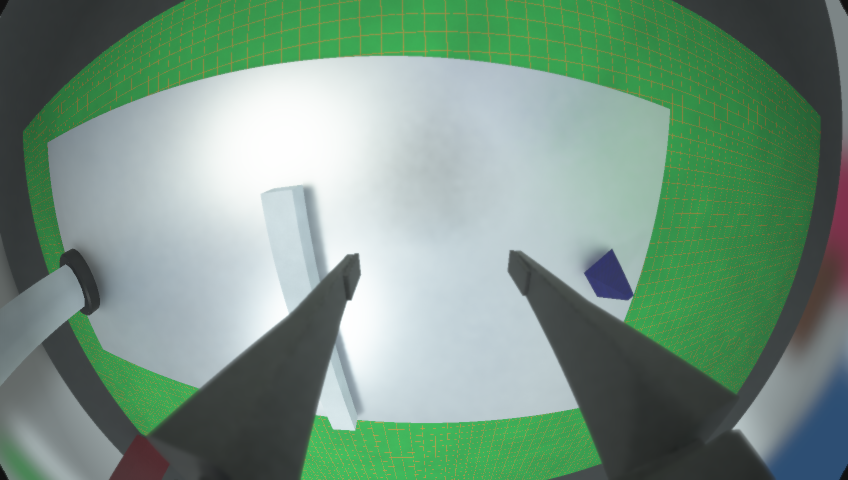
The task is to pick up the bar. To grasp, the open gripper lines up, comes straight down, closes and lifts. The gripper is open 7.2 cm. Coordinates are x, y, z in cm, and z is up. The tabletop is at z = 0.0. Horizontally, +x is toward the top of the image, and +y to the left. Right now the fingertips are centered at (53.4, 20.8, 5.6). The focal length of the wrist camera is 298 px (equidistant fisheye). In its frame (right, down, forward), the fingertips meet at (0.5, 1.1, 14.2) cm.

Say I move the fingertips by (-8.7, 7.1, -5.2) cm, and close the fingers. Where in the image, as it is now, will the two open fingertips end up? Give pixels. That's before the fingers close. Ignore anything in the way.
(297, 334) and (384, 337)

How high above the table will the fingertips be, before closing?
0.4 cm

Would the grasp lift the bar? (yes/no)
yes

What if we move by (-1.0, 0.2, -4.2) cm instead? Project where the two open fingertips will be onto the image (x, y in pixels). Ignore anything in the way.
(369, 250) and (484, 247)

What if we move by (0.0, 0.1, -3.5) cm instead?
(369, 239) and (490, 236)

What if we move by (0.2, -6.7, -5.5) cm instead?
(476, 225) and (572, 224)
